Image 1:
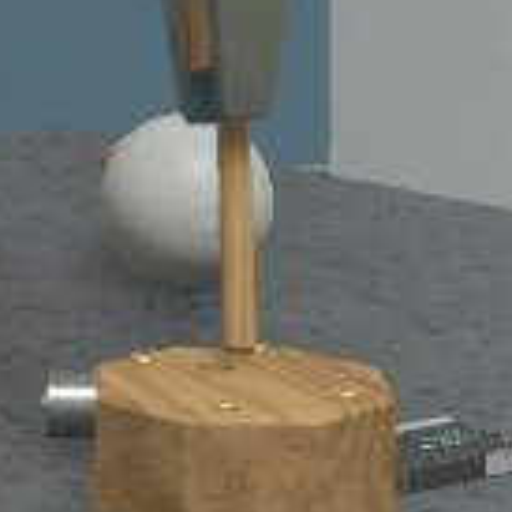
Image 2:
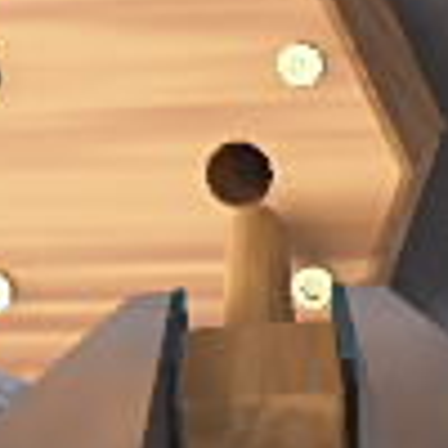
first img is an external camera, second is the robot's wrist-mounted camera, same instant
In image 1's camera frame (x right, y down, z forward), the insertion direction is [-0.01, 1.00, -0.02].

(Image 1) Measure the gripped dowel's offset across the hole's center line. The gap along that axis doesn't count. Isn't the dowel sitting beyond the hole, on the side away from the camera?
Yes

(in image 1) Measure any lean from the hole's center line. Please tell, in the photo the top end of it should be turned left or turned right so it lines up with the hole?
right

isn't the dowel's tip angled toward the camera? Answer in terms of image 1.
yes

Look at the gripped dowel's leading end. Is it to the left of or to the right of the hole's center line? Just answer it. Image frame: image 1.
Right

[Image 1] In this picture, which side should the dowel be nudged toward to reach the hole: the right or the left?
It should be nudged toward the left.
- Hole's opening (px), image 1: (215, 367)
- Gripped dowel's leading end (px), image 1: (239, 351)
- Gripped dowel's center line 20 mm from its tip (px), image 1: (236, 246)
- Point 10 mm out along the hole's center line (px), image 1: (216, 315)
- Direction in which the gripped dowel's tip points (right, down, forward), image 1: [0.01, 0.97, -0.22]
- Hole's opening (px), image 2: (239, 174)
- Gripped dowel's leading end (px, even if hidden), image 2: (256, 232)
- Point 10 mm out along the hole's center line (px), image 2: (219, 190)
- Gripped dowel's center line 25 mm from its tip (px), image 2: (258, 296)
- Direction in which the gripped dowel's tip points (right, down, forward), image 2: [0.01, -0.18, 0.98]
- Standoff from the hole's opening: 2 mm
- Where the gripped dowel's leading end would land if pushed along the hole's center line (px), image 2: (260, 228)
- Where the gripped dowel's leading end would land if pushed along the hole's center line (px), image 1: (239, 362)

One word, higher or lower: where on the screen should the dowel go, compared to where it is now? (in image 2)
higher

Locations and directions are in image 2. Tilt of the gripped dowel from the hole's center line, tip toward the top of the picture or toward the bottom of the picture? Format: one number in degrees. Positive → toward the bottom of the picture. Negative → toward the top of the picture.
-2
